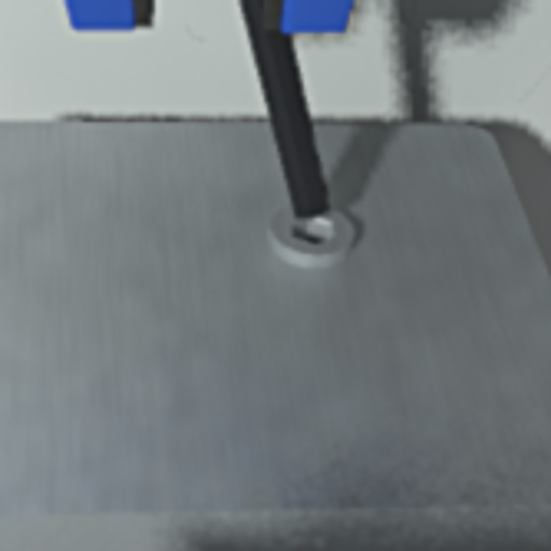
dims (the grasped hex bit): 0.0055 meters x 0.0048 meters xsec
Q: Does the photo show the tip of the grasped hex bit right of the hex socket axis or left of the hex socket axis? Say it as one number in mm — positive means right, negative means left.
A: 0
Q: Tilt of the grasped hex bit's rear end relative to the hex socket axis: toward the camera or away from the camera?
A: toward
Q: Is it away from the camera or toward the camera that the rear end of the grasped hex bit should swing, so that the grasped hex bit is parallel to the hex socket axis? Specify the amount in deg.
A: away, 6 degrees
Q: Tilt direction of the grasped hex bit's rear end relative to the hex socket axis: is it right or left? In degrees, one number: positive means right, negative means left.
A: -20
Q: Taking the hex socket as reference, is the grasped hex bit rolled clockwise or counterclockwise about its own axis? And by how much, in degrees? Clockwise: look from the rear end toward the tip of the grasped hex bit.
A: Can't tell exactly from this view: somewhere between 23 degrees clockwise and 10 degrees counterclockwise. A closer look or another angle would help.
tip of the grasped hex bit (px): (312, 209)
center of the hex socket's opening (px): (312, 229)
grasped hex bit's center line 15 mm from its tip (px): (286, 103)
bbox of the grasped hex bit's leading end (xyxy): [295, 196, 330, 222]
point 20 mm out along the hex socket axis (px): (337, 75)
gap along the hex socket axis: 2 mm
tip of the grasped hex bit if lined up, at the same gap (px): (314, 214)
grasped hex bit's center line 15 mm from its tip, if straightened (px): (330, 94)
